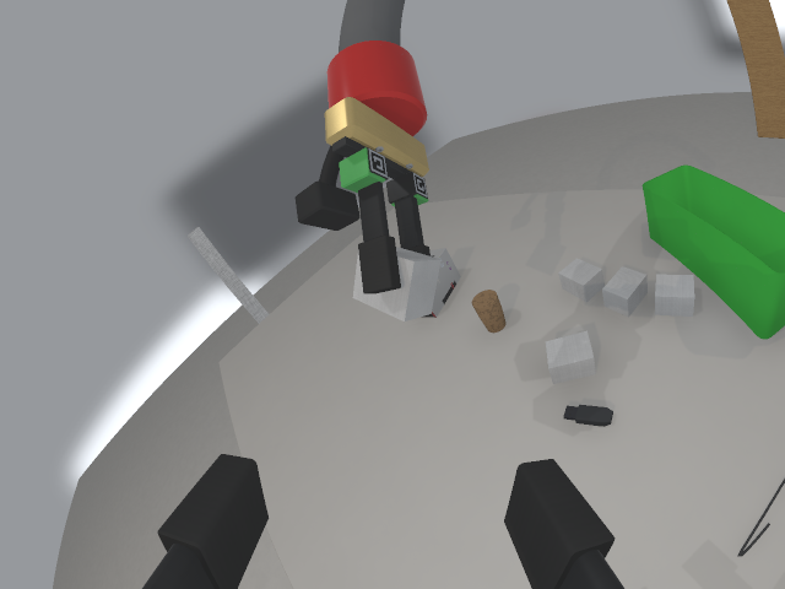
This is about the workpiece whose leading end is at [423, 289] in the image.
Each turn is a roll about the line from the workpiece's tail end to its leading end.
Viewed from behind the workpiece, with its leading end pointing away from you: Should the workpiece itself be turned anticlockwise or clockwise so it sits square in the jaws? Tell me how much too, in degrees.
9° anticlockwise
